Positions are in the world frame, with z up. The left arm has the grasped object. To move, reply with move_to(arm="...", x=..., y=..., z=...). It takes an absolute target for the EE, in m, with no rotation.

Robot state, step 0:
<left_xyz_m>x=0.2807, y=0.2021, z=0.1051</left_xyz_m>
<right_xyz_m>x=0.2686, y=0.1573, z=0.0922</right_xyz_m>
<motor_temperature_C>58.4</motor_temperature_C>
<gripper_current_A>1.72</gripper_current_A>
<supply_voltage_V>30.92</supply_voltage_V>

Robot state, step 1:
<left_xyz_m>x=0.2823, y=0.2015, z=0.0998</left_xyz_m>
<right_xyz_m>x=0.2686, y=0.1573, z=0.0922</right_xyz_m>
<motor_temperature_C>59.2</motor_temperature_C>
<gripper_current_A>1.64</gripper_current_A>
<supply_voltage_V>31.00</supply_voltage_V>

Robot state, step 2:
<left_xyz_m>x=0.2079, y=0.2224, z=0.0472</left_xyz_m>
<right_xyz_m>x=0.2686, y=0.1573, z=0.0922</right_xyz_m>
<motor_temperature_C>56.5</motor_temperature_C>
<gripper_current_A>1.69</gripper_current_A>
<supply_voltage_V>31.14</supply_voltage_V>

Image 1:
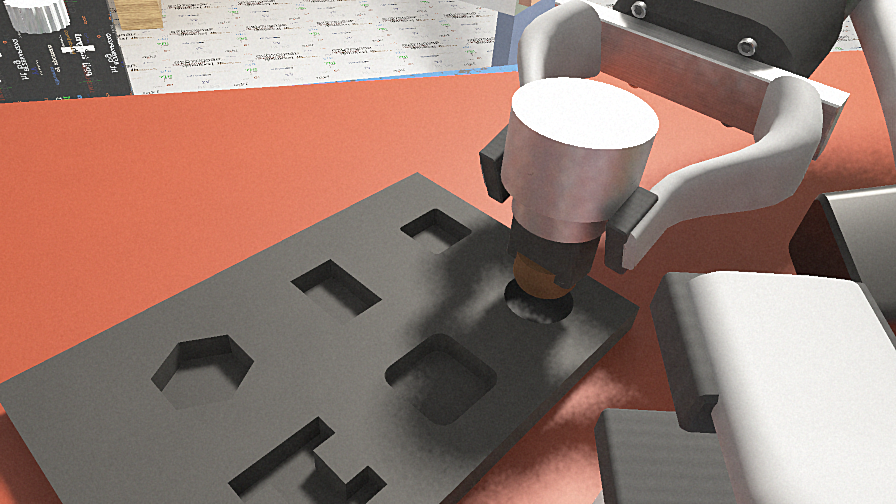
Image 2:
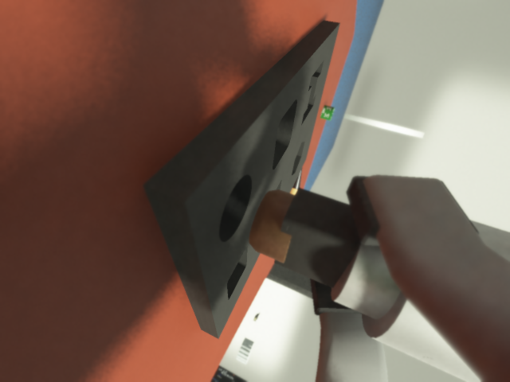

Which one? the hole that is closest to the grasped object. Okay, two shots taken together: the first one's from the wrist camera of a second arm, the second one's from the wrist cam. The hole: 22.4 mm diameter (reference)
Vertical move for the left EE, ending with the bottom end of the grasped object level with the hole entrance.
move_to(arm="left", x=0.2079, y=0.2224, z=0.0390)
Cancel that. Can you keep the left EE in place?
move_to(arm="left", x=0.2079, y=0.2224, z=0.0472)
